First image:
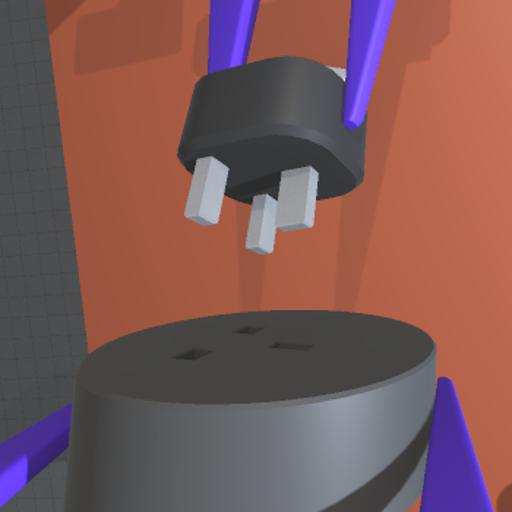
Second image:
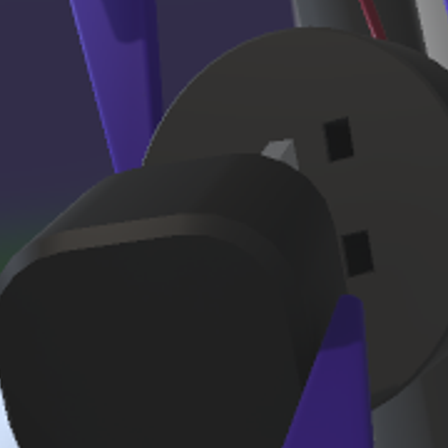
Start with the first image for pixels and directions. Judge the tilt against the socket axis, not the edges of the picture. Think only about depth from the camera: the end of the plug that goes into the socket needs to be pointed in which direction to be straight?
Away from the camera

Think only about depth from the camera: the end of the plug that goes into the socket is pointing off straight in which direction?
Toward the camera

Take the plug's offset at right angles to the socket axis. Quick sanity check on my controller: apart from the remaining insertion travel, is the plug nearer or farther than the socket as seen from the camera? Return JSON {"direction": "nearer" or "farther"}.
{"direction": "farther"}

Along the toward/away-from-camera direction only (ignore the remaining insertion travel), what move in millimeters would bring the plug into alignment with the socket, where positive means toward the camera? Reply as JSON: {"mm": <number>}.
{"mm": 1.9}

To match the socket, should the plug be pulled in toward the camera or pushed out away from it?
Pulled in

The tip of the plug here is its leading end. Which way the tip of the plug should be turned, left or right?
It should be turned to the right.

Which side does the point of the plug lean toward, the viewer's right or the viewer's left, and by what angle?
The viewer's left, 5°

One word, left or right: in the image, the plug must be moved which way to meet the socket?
right
